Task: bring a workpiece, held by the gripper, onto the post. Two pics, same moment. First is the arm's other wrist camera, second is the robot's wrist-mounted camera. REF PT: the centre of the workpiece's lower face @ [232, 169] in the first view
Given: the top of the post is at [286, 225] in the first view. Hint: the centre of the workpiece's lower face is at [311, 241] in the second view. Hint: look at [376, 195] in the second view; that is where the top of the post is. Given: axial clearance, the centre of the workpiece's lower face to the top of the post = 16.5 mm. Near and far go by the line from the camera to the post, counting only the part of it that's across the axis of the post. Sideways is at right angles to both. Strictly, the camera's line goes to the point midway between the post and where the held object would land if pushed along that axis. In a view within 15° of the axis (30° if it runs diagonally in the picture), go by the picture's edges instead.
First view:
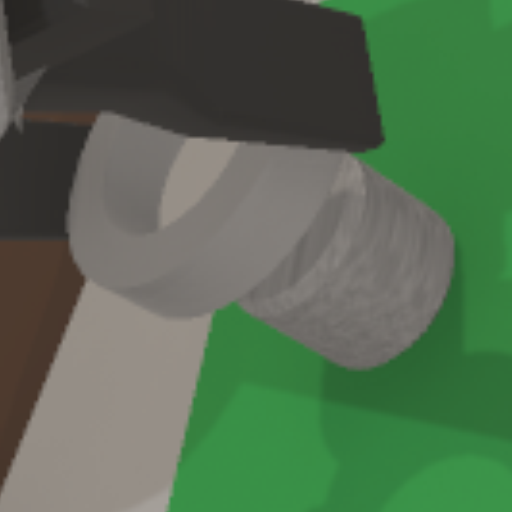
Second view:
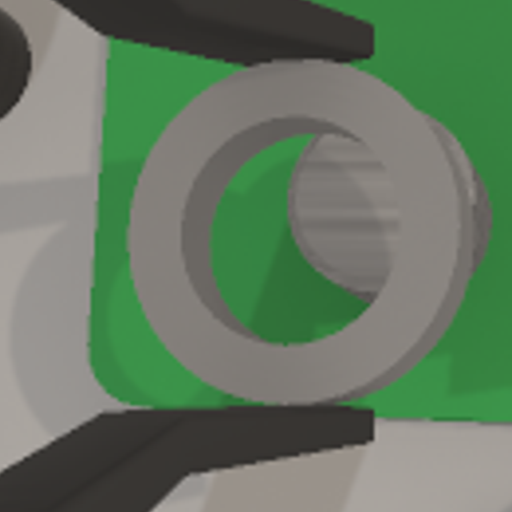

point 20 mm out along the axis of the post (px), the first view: [168, 151]
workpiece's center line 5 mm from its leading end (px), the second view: [298, 235]
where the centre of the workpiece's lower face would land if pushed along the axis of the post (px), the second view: [344, 264]
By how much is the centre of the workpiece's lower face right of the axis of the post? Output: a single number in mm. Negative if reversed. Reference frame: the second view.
-4.2
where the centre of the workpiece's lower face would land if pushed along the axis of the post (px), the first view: [330, 232]
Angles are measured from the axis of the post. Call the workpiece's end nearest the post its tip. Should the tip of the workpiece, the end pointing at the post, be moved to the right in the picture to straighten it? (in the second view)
No
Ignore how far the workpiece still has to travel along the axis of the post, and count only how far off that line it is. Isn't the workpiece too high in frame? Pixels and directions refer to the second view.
No
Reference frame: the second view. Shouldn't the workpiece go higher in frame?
Yes
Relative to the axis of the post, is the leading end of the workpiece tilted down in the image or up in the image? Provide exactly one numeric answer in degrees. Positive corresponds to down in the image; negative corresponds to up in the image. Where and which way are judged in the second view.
-2
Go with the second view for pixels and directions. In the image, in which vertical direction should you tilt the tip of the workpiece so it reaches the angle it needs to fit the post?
Down
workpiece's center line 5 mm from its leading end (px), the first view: [201, 150]
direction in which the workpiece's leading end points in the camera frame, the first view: [0.73, 0.42, 0.55]
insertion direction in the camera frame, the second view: [0.25, 0.10, 0.96]
